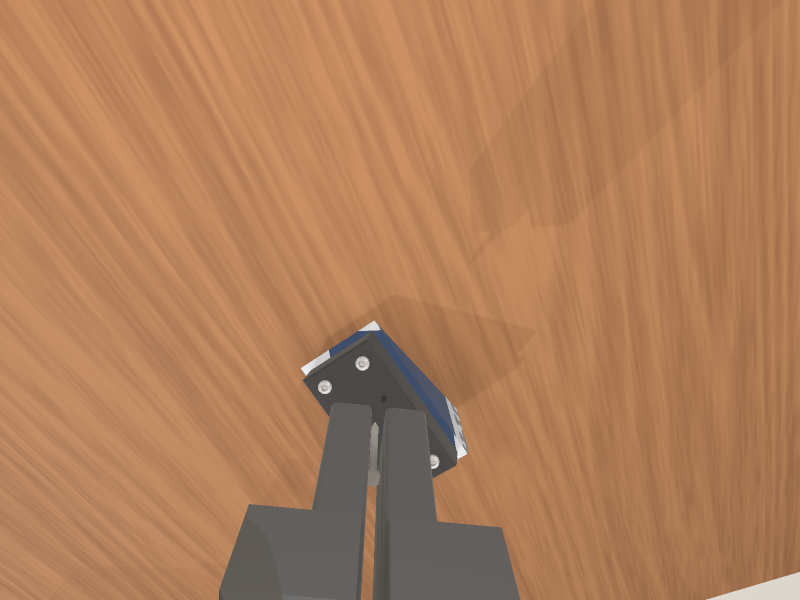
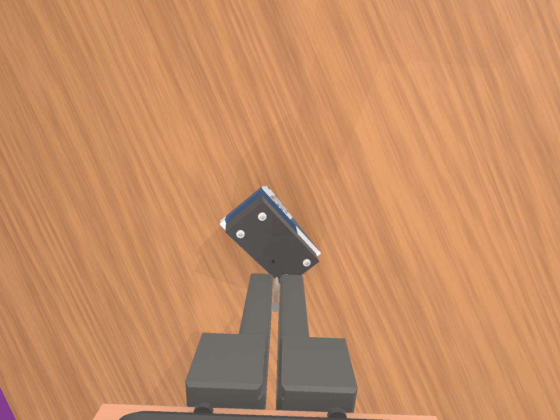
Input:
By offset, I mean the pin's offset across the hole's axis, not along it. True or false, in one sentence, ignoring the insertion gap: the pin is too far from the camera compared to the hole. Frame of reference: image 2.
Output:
False, it is not too far from the camera.
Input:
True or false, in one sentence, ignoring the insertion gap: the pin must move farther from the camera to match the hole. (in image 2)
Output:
True, it must move farther from the camera.
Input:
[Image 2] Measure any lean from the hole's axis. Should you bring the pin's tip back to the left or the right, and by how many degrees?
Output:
The left, 7.4°
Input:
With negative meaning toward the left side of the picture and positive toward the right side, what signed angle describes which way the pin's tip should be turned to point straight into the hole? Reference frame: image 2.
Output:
-7.4°
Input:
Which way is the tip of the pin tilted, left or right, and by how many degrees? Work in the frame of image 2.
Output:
Right, 7.4 degrees
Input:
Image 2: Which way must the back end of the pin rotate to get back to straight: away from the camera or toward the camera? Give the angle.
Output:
Away from the camera, 6.9°
